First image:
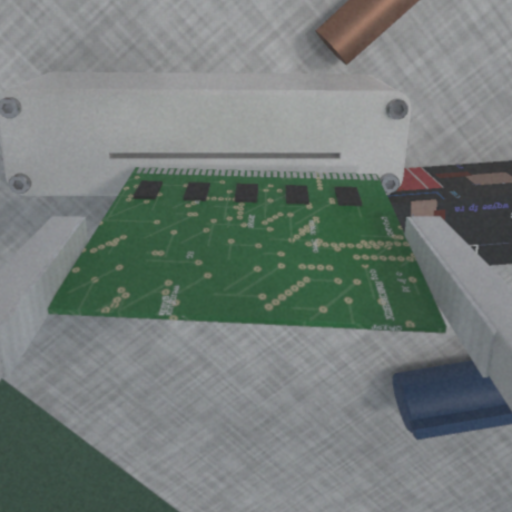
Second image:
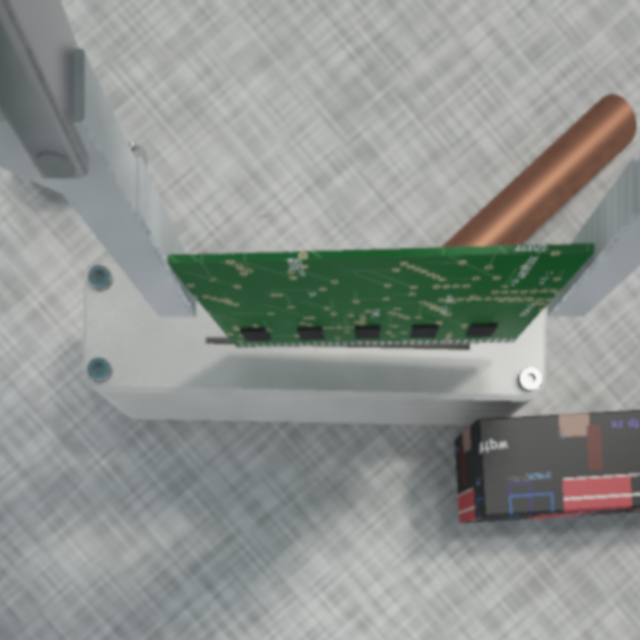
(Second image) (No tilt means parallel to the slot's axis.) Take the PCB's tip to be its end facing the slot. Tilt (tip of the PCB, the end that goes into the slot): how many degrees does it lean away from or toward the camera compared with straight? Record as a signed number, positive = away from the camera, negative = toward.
6.7°
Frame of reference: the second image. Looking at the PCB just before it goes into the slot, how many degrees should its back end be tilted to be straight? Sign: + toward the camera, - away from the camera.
-6.7°
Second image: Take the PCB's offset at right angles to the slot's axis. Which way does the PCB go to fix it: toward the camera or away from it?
Away from the camera, 1 mm.
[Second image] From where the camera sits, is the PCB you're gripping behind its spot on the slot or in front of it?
In front
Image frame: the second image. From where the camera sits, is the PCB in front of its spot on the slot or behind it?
in front
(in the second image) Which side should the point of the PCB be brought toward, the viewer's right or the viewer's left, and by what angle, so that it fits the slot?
The viewer's left, 4.1°
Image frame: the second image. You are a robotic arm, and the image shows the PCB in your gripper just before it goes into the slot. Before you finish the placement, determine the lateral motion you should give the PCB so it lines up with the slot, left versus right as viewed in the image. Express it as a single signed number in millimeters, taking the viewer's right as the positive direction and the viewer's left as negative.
-9 mm
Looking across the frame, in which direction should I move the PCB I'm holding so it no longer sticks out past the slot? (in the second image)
To the left.
